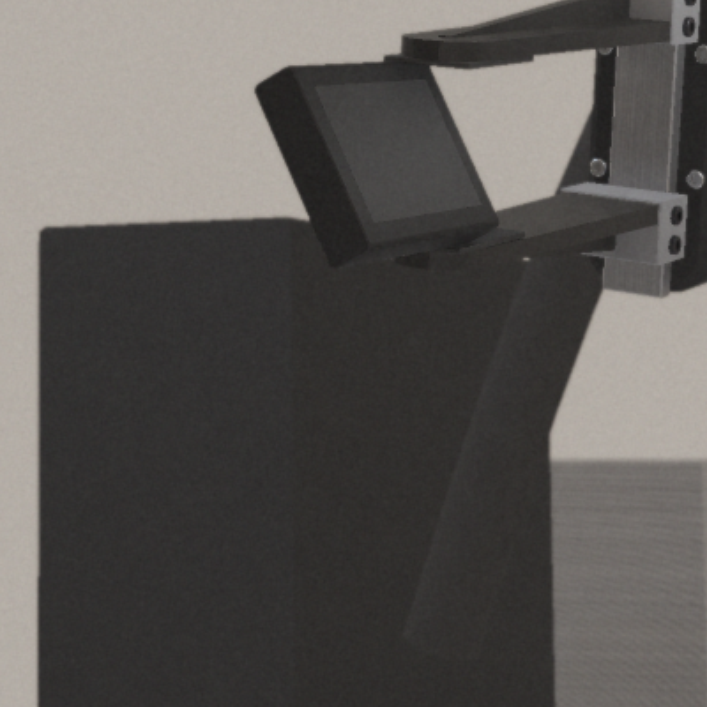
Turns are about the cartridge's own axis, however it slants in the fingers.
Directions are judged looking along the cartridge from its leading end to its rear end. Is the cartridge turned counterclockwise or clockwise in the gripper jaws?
Counterclockwise

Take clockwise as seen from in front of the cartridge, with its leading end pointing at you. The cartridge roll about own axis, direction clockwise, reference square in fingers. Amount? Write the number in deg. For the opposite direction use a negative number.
-32

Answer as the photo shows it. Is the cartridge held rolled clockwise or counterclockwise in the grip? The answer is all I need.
Counterclockwise

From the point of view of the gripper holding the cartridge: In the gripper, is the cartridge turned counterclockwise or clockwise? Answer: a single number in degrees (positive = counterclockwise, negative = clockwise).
-32
